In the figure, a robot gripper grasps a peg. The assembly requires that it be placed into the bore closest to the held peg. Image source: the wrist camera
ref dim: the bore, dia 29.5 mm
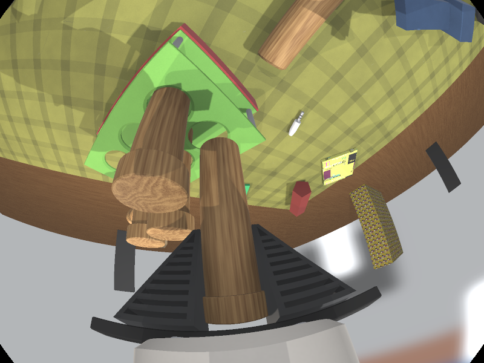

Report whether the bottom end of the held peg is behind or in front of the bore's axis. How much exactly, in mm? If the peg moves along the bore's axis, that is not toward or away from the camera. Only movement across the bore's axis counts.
1.2 mm in front

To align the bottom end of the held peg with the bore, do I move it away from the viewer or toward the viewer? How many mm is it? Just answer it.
1.2 mm away
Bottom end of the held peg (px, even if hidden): (219, 149)
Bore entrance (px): (207, 138)
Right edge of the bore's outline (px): (227, 137)
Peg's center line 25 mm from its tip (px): (221, 179)
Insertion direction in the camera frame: [-0.13, -0.84, 0.53]
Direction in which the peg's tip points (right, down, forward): [-0.13, -0.84, 0.53]
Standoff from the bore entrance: 12.6 mm
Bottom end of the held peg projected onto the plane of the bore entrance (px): (218, 136)
